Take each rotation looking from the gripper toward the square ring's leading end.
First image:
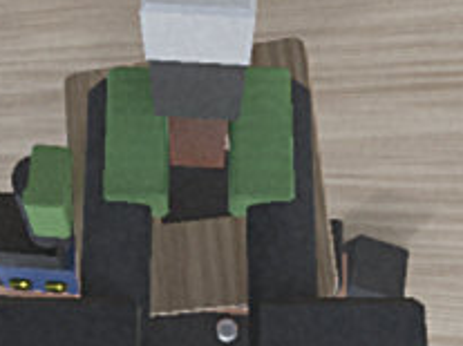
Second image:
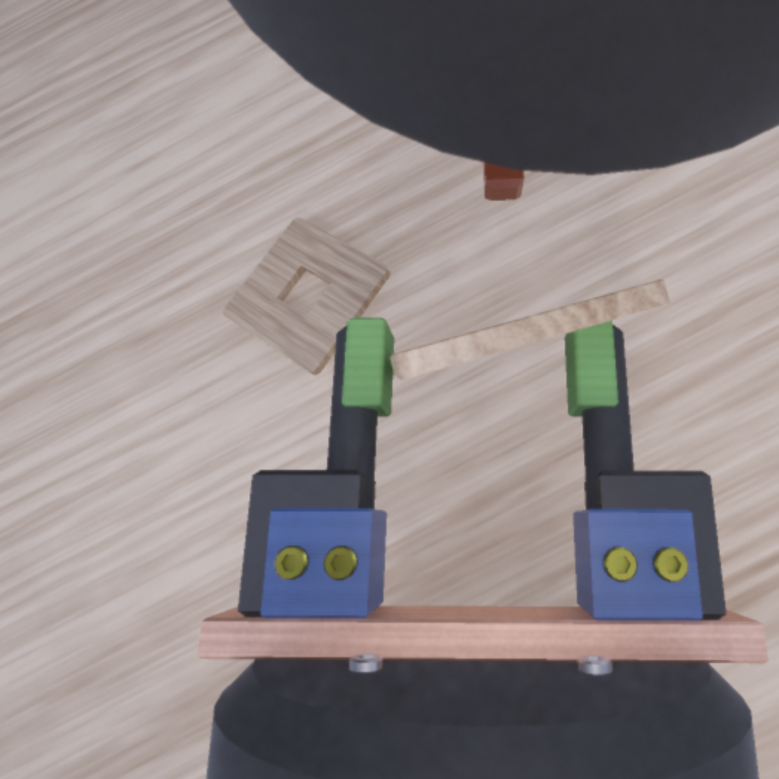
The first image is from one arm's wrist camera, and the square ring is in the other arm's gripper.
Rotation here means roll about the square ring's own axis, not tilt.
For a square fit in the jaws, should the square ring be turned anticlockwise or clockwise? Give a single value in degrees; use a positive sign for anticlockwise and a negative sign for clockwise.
10.8
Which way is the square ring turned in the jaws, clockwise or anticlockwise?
Clockwise
